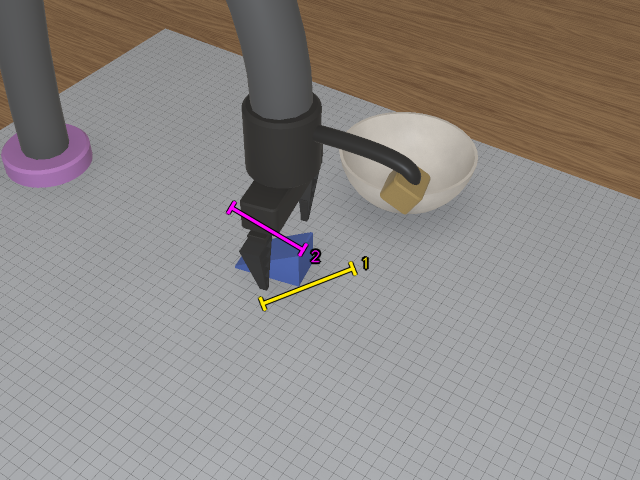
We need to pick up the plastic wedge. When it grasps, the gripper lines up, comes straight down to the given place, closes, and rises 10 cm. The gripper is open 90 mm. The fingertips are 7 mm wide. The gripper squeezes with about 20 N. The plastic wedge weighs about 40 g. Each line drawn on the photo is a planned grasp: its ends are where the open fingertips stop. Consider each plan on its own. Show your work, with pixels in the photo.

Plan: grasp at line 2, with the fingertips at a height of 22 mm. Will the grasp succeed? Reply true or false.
Open fingertips: (231, 207) and (303, 249)
Way in: a finger hits the plastic wedge at (307, 237).
Answer: false

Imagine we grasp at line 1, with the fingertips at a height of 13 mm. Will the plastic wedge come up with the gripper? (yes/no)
Open fingertips: (262, 303) and (352, 268)
Way in: clear.
Between the pads: nothing. They close 11 mm to the side of it.
Answer: no
